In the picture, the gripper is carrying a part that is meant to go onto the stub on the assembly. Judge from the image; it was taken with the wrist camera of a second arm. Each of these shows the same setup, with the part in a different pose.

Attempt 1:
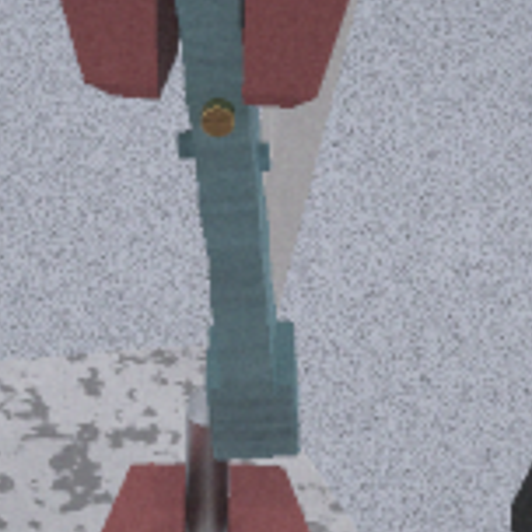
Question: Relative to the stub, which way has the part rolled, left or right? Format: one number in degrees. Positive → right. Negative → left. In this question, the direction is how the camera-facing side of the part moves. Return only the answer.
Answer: -2
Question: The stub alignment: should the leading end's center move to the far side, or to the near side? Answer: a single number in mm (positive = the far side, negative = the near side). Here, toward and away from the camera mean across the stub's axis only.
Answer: 6.4
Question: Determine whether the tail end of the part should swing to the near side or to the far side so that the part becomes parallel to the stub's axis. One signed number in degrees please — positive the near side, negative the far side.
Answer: -3
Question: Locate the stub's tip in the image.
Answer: (208, 400)

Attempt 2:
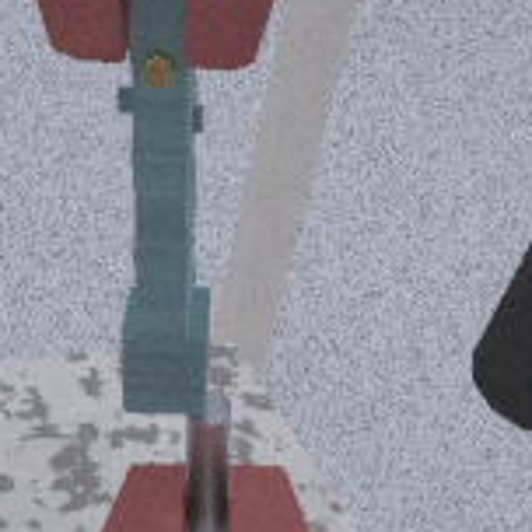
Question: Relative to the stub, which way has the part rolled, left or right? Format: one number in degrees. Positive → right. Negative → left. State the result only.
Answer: -2
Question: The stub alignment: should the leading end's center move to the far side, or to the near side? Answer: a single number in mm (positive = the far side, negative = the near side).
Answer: -1.4
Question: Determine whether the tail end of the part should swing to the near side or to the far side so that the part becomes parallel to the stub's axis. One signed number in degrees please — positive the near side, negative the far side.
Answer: 0
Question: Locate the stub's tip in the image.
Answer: (208, 400)

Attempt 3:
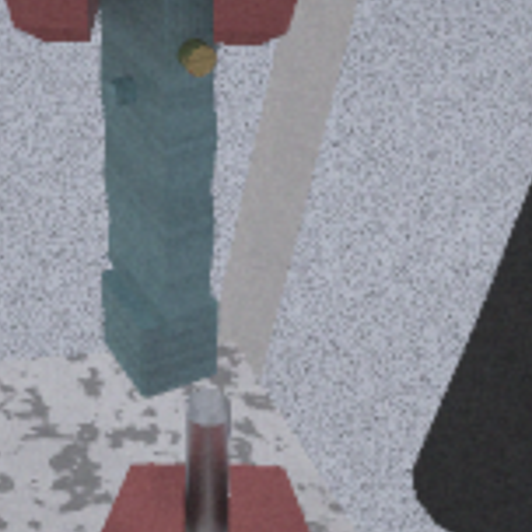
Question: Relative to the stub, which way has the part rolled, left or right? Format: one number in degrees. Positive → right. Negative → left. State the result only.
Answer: 29
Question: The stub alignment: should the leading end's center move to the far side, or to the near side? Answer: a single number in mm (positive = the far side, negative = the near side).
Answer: -0.9
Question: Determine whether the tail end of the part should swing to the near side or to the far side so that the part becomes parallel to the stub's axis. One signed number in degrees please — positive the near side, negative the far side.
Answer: -7
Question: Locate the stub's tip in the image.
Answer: (208, 400)

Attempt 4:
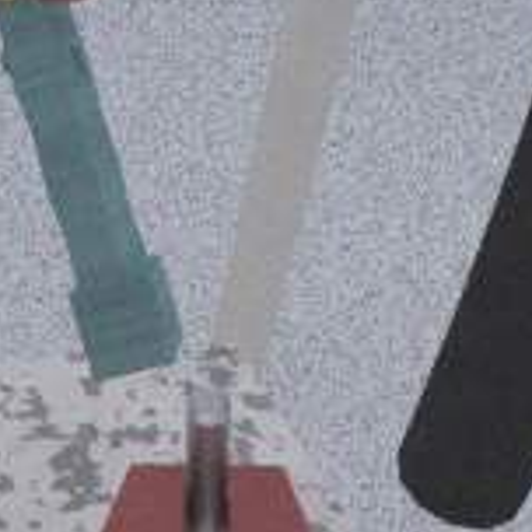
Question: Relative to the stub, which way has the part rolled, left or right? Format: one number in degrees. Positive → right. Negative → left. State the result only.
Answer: -2
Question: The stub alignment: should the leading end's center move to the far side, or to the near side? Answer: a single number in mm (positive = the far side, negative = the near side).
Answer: -0.3
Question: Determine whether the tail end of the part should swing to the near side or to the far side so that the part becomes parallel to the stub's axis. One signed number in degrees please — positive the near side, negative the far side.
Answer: 21
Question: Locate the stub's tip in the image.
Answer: (208, 400)

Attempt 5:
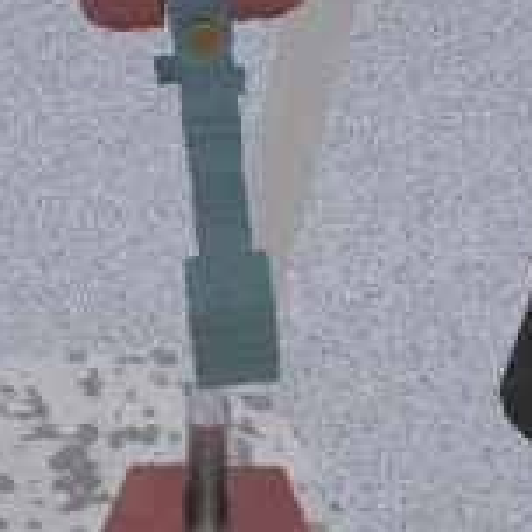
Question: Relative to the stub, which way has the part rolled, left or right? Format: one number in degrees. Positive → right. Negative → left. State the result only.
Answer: 3
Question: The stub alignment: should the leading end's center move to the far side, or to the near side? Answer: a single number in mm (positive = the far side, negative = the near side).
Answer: 0.2
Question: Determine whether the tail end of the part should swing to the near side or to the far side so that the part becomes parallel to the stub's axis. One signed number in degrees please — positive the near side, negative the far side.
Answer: -3
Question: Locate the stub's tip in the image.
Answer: (208, 400)

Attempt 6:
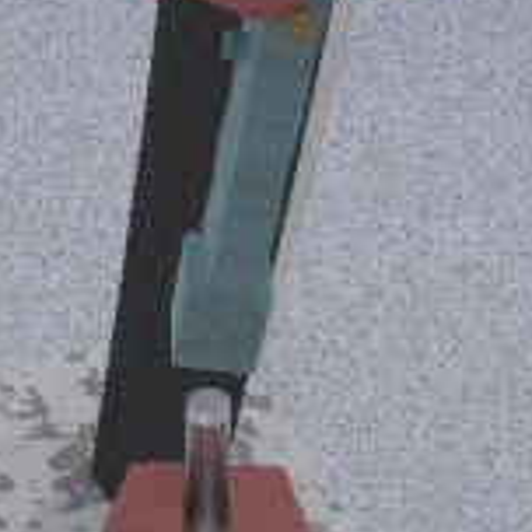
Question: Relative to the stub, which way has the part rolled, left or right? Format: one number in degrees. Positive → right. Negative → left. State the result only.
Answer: 2
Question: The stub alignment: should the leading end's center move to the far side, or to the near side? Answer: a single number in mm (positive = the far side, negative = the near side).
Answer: 0.0
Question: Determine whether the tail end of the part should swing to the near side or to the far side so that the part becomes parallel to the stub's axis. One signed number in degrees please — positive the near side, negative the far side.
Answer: -4
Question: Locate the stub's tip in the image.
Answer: (208, 400)

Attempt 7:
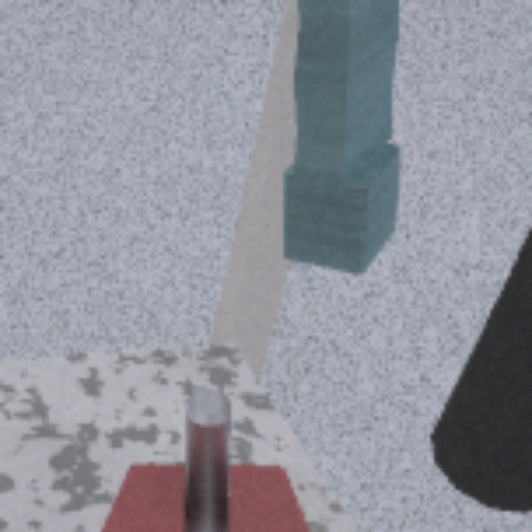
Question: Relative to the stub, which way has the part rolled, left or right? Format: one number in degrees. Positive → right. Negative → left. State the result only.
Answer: -25
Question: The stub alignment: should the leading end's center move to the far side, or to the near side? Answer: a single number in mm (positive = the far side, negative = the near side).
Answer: -4.3
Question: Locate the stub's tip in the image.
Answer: (208, 400)

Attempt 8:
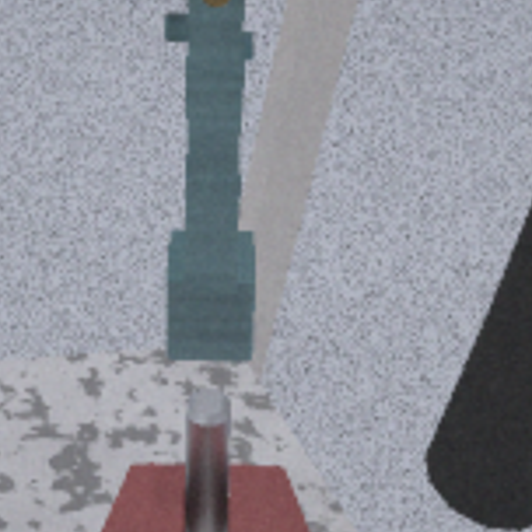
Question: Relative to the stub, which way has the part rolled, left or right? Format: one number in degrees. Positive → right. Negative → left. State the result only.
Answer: 0
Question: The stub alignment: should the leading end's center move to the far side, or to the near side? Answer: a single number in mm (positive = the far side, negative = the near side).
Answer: 0.0
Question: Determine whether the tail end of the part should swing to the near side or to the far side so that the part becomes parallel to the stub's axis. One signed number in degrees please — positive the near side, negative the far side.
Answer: 0
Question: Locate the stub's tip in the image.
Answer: (208, 400)
